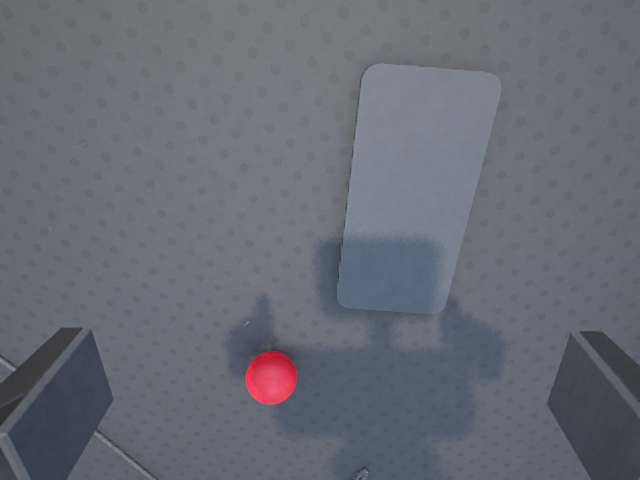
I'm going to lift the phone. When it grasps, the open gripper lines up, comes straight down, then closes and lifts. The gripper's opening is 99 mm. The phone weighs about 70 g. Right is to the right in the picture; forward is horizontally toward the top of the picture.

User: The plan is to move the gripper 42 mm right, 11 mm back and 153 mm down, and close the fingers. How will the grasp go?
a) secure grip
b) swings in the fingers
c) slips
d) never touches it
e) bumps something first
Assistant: a

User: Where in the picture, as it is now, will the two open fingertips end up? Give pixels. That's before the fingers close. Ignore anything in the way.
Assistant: (315, 186) and (492, 186)

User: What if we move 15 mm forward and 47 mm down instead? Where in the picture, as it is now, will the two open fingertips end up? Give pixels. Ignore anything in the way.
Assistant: (167, 218) and (492, 218)

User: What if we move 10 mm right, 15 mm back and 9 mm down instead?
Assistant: (173, 384) and (564, 388)
